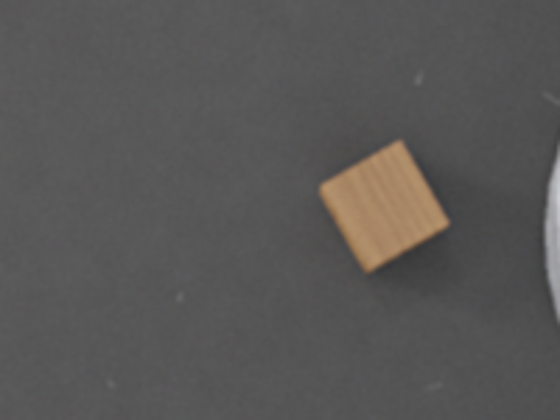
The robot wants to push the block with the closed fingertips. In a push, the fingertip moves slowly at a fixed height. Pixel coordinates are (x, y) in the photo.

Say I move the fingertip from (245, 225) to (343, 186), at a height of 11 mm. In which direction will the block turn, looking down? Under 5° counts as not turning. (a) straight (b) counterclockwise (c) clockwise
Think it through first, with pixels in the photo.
In the photo, it goes mostly right.
The center of mass is at (383, 208).
The push's line passes above the center of mass.
Pushing right, above the center of mass, turns it clockwise.
Answer: c
